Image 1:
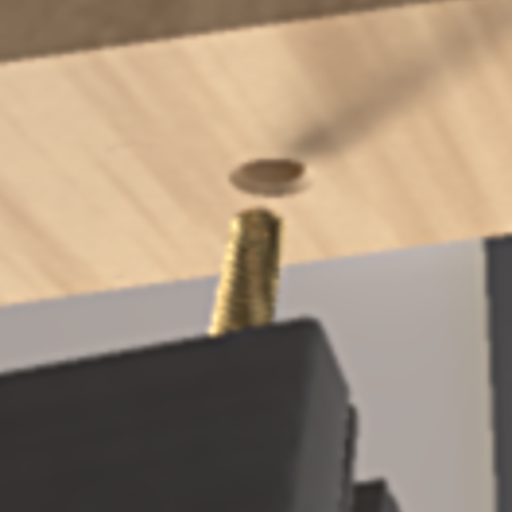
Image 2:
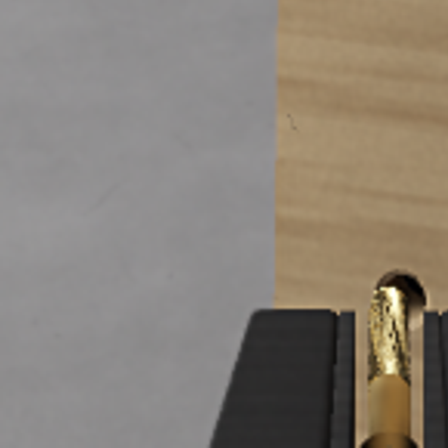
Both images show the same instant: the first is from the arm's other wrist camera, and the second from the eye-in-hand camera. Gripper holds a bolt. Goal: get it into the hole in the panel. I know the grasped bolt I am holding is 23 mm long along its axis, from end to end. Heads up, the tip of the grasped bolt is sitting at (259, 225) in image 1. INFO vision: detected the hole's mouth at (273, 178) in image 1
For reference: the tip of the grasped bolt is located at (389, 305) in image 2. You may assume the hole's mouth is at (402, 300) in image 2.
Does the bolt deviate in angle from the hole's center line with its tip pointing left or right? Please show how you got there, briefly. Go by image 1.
Tip at (259, 225)
10 mm back along its center line: (236, 368)
If it were straight, that would be at (248, 404)
The difference has a component of 13.9 px left
At about 20.73 px/mm, that's 13.9 / 20.73 = 0.7 mm
Its tail end leans asin(0.7 / 10) = 4° that way, so its tip points right
Answer: Right
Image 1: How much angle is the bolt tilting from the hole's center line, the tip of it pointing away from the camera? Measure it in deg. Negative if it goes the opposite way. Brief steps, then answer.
If it were straight, the bolt would be seen about 64° from end-on
It's seen about 45° from end-on
Its tail end leans 64 - 45 = 19° closer to the camera, so its tip points farther from the camera
Answer: 19
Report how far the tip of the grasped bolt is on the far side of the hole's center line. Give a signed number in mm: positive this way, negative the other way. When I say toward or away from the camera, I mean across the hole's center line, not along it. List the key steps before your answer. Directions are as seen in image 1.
Image 1: tip at (259, 225), hole at (273, 178)
Image 2: tip at (389, 305), hole at (402, 300)
Let g be the gap along the axis, d the offset away from image 1's camera, and s the offset to the right in image 1
s ≈ -0.6 mm
In image 1 it looks 2.5 mm out along the axis: 0.89 g + 0.46 d = 2.5
In image 2 it looks -0.5 mm across the axis (right is positive): -0.95 d + 0.3 s = -0.5
Solving: g = 2.6 mm, d = 0.3 mm
Answer: 0.3
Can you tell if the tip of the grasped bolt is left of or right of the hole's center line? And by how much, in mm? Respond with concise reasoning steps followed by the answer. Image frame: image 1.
Tip at (259, 225), hole at (273, 178)
Gap along the axis ≈ 2.7 mm
Pushed straight in, it lands at (261, 181)
Its miss has a component of 11.1 px left
Scale that way ≈ 19.02 px/mm
Offset = 11.1 / 19.02 = 0.6 mm
Answer: Left, 0.6 mm
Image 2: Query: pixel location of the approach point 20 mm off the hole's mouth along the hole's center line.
(303, 423)
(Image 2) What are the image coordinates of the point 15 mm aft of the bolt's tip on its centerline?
(389, 414)
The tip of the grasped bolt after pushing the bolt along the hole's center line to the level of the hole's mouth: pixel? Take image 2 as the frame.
(400, 291)
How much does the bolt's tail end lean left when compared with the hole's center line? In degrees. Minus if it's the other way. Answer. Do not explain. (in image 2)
-20
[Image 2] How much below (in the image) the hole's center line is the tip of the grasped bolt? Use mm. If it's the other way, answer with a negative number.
-0.7
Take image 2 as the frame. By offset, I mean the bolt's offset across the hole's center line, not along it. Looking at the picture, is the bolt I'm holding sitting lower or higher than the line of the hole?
higher
